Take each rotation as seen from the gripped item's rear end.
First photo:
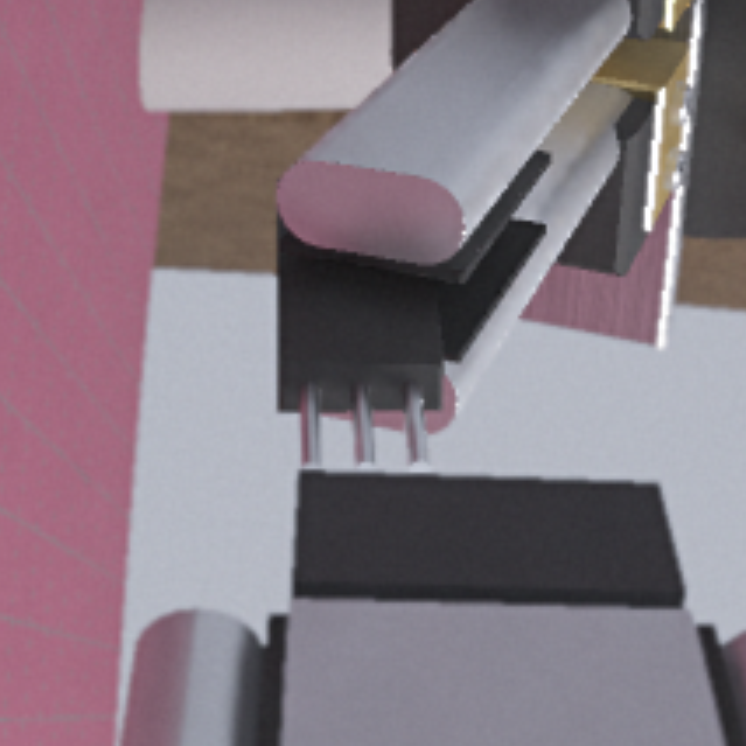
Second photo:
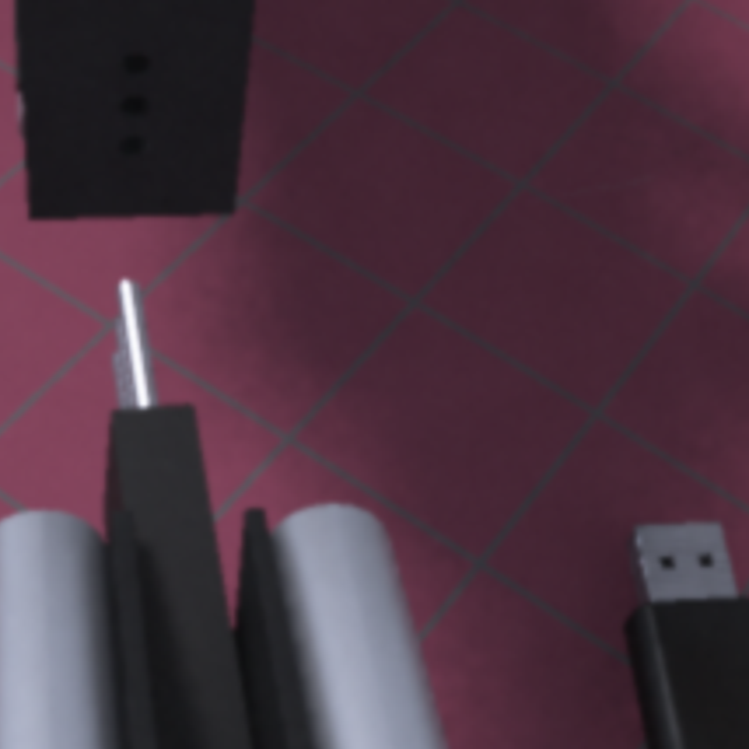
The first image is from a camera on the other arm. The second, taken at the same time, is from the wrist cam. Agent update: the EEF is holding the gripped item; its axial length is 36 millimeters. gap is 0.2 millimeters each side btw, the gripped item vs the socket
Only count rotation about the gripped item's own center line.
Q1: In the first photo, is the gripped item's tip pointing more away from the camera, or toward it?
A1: toward
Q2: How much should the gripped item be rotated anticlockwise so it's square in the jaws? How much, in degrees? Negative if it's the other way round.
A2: 0
